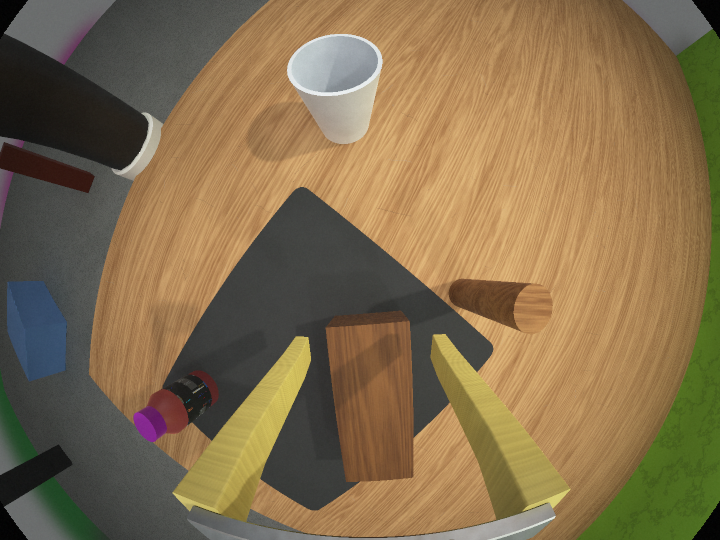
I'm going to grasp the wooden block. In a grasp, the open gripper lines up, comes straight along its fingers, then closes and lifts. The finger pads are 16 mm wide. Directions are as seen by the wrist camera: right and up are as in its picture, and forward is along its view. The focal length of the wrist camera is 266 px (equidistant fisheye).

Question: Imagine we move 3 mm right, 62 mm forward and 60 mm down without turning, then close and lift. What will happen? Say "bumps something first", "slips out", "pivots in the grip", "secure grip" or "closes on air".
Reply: secure grip

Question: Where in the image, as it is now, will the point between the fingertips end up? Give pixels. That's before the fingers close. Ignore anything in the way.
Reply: (370, 394)

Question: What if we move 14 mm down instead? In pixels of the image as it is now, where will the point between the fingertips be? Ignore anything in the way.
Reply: (370, 372)

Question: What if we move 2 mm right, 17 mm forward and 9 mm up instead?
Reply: (373, 327)

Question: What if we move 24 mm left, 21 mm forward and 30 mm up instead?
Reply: (331, 293)

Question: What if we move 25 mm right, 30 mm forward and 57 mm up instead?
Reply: (407, 251)

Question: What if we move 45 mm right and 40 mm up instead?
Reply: (450, 278)

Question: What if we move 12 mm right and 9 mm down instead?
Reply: (392, 363)

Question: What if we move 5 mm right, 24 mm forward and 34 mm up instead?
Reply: (377, 286)

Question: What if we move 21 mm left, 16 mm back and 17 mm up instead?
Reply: (329, 325)
